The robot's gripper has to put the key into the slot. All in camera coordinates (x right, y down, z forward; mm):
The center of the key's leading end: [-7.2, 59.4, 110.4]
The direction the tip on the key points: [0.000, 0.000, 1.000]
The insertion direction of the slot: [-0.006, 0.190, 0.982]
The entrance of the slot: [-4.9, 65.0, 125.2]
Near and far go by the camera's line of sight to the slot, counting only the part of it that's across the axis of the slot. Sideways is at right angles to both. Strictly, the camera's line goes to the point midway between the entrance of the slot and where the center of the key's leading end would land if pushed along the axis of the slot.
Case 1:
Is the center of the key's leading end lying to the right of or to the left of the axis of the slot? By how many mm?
Left, 3 mm

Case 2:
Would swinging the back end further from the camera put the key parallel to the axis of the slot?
No

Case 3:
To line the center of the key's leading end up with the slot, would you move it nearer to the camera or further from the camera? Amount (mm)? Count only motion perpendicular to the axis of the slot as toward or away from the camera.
Further, 2 mm
